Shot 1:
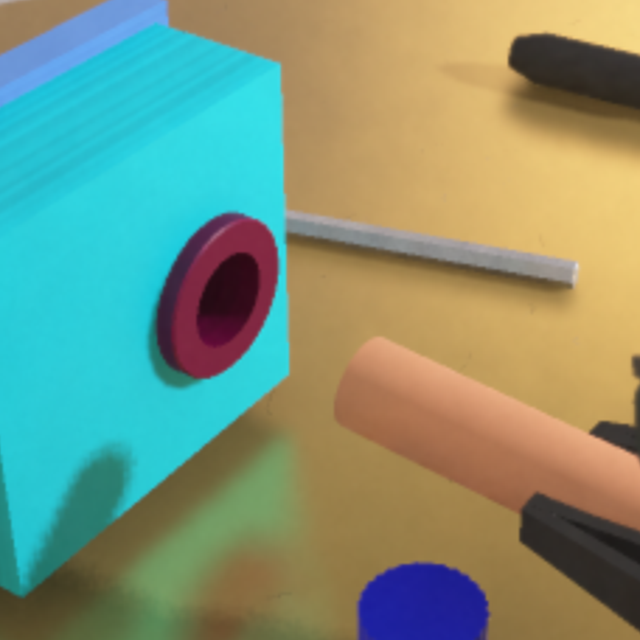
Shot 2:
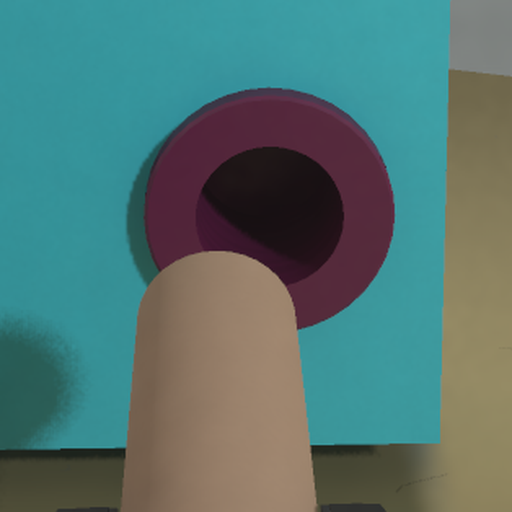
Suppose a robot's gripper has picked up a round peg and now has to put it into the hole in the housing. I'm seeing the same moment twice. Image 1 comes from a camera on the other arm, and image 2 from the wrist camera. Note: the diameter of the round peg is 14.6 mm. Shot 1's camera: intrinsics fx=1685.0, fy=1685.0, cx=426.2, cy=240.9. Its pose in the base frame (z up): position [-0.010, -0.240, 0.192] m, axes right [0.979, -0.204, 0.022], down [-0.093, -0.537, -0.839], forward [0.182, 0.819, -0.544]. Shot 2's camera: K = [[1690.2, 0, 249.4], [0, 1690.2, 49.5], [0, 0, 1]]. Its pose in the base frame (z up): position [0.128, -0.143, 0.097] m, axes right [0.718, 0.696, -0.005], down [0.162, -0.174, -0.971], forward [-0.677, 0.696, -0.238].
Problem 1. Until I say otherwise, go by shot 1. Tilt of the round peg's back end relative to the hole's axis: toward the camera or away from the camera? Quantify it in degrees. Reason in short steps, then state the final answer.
Leading end at [362, 381]
30 mm back along its center line: [534, 464]
If it were straight, that would be at [535, 454]
The difference has a component of 3.4 px away from the camera
At about 2.44 px/mm, that's 3.4 / 2.44 = 1.4 mm
Its back end leans asin(1.4 / 30) = 3° that way, so its leading end points toward the camera
Final answer: away, 3°
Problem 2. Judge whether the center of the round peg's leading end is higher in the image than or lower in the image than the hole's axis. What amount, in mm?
lower, 3.7 mm
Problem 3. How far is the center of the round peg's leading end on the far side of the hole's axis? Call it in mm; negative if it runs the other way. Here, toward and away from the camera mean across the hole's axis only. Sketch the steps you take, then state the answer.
Shot 1: leading end at [362, 381], hole at [229, 300]
Shot 2: leading end at [216, 323], hole at [269, 217]
Let g be the gap along the axis, d the offset away from shot 1's camera, and s the offset downward in shot 1
s ≈ 3.7 mm
In shot 1 it looks 23.1 mm out along the axis: 0.85 g + 0.53 d = 23.1
In shot 2 it looks -5.8 mm across the axis (right is positive): 0.67 d - 0.75 s = -5.8
Solving: g = 30.0 mm, d = -4.5 mm
Final answer: -4.5
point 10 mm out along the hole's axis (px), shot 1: [278, 320]
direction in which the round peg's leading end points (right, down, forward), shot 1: [-0.84, -0.36, 0.41]
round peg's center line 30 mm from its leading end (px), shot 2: [218, 506]
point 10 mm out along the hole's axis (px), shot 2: [273, 250]
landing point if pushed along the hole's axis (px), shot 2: [215, 214]
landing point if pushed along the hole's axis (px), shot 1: [205, 315]
